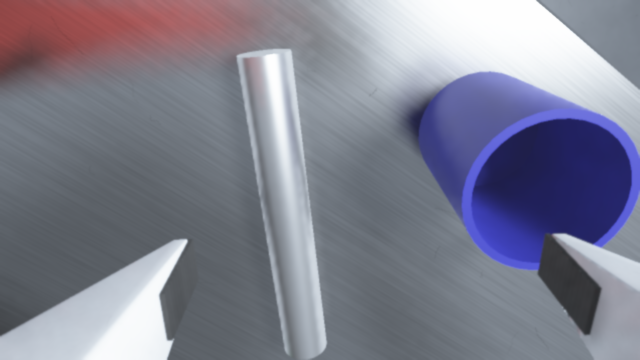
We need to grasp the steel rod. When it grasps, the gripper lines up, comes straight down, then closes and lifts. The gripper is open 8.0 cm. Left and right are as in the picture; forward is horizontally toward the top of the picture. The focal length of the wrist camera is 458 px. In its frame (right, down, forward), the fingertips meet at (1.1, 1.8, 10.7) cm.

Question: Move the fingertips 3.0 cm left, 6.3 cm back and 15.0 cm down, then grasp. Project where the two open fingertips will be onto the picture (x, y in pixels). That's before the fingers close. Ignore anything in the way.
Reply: (219, 213) and (355, 211)

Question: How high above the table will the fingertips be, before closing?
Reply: 0.6 cm

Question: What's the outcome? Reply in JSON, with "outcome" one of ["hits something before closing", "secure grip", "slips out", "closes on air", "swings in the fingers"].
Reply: {"outcome": "secure grip"}

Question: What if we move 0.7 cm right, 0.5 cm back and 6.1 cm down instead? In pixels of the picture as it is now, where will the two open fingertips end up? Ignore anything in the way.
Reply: (260, 179) and (482, 175)

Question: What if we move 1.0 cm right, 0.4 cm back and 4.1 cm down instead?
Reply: (262, 201) and (512, 197)

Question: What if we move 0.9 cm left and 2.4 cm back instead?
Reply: (169, 339) and (487, 335)

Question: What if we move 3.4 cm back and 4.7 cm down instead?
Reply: (239, 270) and (464, 267)

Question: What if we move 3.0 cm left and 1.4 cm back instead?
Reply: (81, 309) and (407, 304)

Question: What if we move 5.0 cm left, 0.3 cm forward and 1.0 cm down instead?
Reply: (6, 228) and (325, 223)

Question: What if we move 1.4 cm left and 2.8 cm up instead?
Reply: (79, 344) and (534, 338)
